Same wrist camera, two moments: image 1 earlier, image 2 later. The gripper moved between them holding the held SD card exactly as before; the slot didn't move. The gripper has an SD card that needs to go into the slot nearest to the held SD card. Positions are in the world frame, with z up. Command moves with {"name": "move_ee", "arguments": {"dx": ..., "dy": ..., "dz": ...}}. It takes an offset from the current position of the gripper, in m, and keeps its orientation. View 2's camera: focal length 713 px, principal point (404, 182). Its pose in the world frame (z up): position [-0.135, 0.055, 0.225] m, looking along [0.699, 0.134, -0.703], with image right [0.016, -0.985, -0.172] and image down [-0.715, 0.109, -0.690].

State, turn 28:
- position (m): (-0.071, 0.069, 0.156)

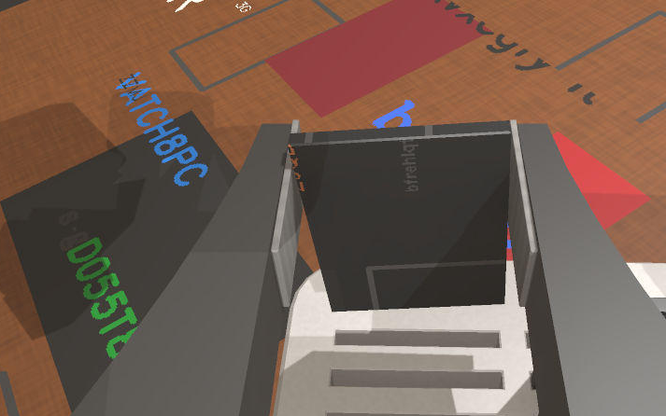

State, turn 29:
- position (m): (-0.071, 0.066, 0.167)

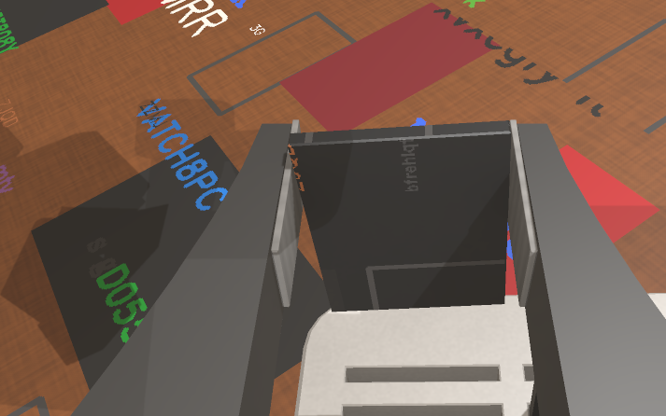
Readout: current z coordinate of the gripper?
0.167 m
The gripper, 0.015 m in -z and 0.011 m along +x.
{"name": "move_ee", "arguments": {"dx": 0.011, "dy": 0.000, "dz": -0.015}}
